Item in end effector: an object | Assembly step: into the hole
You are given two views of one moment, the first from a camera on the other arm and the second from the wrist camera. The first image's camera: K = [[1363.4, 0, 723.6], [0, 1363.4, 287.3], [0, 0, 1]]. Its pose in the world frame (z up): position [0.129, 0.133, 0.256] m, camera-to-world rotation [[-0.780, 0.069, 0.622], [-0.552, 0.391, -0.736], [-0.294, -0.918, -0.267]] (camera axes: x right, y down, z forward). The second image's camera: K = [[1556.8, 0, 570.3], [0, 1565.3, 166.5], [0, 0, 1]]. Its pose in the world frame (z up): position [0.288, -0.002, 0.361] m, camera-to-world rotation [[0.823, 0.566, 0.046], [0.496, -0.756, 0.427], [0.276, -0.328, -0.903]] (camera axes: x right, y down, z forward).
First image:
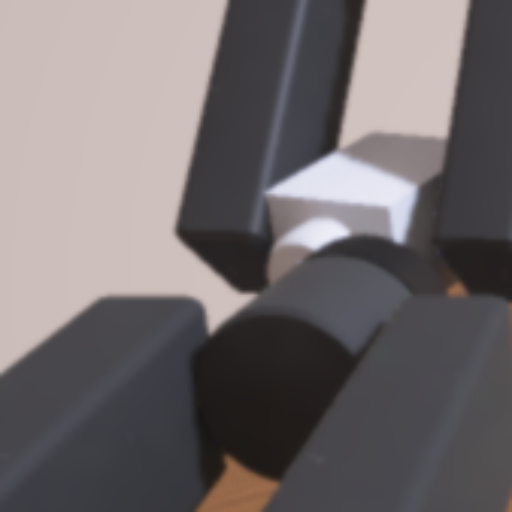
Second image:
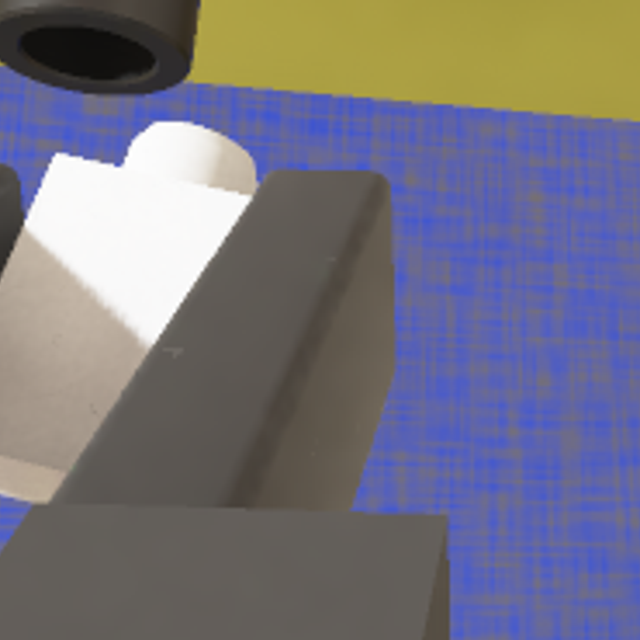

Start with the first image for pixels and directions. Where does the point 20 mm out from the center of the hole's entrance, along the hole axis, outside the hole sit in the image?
[428, 257]
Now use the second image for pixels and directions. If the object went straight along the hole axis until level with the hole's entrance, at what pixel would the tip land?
[213, 58]
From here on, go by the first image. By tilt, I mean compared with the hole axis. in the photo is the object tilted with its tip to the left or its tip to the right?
left
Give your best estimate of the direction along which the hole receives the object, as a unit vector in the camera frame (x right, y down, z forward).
[-0.10, 0.32, -0.94]
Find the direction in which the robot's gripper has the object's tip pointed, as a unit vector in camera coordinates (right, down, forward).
[-0.30, 0.40, -0.87]
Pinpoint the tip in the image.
[303, 281]
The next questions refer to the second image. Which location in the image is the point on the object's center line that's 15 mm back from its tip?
[140, 304]
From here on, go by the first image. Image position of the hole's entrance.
[373, 312]
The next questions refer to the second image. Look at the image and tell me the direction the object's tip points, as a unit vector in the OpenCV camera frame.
[0.24, -0.87, 0.44]
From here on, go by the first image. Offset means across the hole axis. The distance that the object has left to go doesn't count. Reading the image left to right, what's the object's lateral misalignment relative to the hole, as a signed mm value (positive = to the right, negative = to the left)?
-11 mm
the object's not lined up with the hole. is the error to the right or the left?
to the left
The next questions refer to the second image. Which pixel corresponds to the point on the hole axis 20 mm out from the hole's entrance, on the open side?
[54, 267]
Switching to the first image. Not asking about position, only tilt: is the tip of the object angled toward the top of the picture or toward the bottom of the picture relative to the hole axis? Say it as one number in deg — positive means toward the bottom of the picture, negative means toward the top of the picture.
+5
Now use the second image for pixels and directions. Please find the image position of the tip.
[201, 150]
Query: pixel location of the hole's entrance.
[88, 56]
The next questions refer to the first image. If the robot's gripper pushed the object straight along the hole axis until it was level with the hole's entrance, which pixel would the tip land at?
[272, 307]
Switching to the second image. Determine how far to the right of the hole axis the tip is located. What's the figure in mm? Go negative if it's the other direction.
+11
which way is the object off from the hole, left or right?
right
